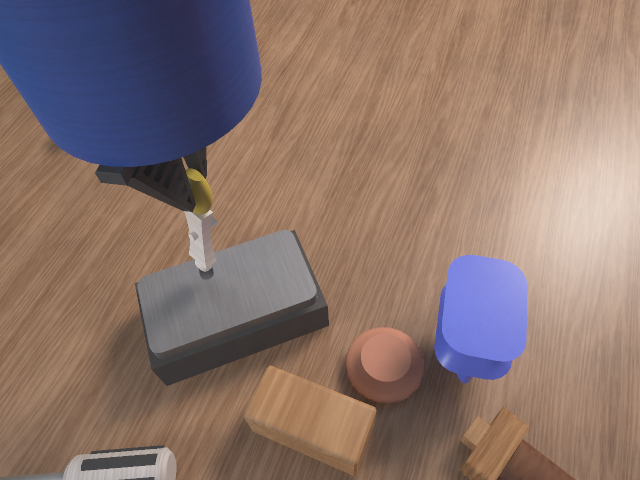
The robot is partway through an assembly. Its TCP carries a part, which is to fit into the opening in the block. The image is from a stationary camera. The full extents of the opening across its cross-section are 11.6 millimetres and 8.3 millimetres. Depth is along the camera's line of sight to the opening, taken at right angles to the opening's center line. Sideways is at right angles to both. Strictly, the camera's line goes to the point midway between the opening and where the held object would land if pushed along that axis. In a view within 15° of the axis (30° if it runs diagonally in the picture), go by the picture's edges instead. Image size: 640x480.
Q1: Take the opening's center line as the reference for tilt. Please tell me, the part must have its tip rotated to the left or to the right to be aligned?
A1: To the right.
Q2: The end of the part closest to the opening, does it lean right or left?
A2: It leans left.
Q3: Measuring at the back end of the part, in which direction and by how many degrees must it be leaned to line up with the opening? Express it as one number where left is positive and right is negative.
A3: +11°
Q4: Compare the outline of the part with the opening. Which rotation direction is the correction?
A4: Clockwise
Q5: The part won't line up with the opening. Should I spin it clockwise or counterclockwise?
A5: Spin it 28° clockwise.
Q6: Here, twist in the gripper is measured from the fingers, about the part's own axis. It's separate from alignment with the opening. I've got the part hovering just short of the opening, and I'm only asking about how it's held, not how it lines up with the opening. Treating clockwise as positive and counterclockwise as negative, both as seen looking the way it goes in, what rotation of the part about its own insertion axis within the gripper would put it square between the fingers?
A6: -32°
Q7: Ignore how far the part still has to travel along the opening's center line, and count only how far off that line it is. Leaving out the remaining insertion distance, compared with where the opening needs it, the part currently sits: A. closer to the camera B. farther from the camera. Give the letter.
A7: A
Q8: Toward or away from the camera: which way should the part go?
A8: Away from the camera
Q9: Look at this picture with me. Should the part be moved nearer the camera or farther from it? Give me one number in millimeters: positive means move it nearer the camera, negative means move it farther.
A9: -3.5 mm
